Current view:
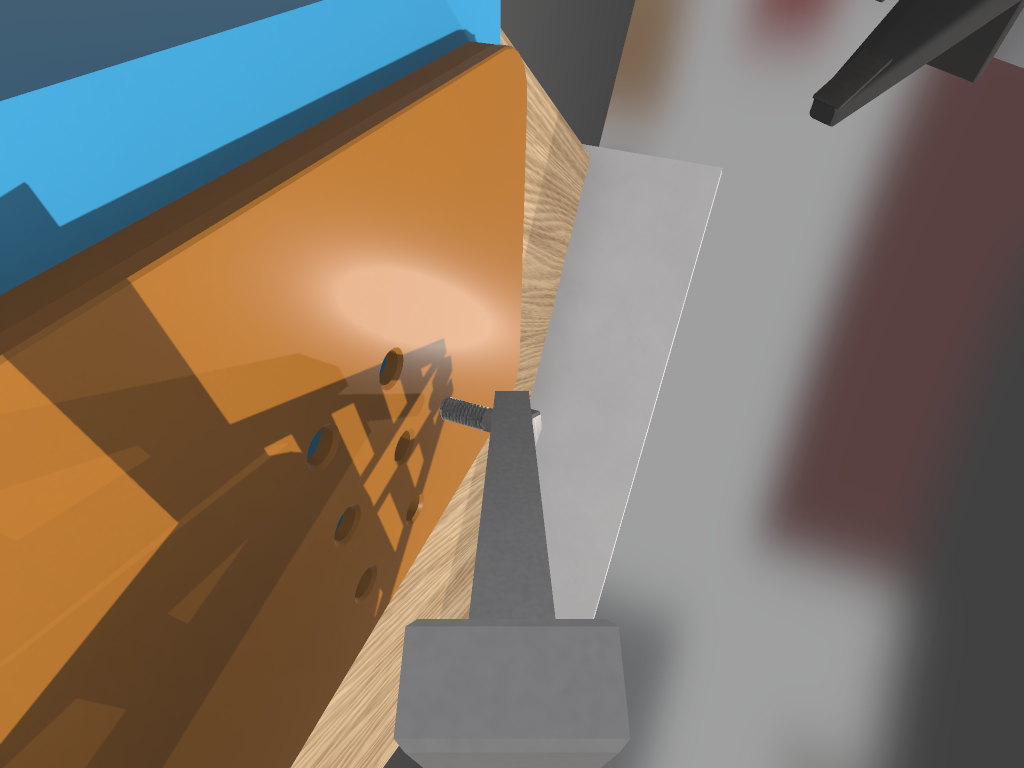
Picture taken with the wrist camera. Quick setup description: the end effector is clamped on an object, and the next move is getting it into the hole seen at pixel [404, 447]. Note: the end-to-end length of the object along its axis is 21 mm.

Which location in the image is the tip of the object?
(445, 407)
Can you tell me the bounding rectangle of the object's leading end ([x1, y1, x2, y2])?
[439, 396, 451, 418]
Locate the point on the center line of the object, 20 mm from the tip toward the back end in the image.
(532, 432)
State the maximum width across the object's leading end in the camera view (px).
23 px
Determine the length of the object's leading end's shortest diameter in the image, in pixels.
11 px
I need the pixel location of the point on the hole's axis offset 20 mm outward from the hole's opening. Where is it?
(496, 478)
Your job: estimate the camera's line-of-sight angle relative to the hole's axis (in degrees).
66°
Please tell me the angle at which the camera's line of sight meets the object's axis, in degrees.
62°
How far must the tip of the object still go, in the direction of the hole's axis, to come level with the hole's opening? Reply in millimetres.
3 mm
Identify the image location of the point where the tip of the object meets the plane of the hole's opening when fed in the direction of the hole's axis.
(432, 403)
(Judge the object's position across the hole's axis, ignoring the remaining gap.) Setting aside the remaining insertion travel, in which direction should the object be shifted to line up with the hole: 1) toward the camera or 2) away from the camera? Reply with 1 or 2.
1
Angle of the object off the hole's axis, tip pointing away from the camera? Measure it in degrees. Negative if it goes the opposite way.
7
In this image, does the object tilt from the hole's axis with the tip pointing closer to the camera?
no
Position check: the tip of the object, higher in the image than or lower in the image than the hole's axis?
higher
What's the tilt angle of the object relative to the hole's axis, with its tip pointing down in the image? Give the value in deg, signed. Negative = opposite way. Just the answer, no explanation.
1
